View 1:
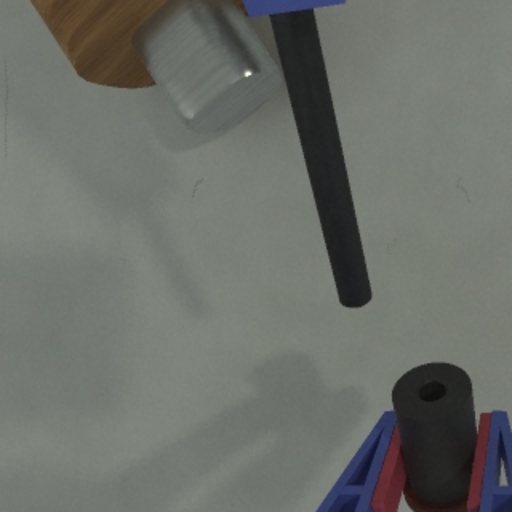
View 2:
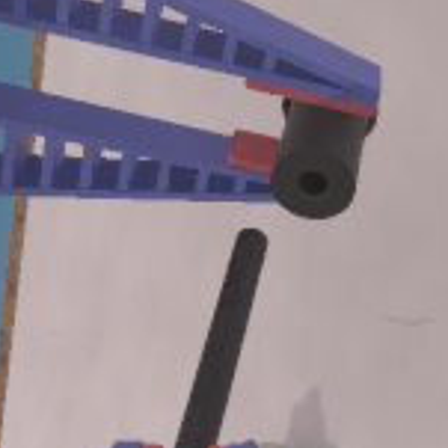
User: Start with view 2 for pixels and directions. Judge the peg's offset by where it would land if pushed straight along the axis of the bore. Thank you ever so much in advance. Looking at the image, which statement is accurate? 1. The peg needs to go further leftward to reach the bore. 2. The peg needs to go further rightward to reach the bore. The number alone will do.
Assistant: 2
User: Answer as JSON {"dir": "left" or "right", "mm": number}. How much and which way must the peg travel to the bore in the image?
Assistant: {"dir": "right", "mm": 6}
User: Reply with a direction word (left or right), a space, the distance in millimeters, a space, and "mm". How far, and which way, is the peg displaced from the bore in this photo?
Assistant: left 6 mm
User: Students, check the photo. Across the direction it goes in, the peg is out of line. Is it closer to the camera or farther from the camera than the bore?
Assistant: Closer
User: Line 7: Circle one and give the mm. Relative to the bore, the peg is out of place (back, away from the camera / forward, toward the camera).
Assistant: Forward, toward the camera, 6 mm
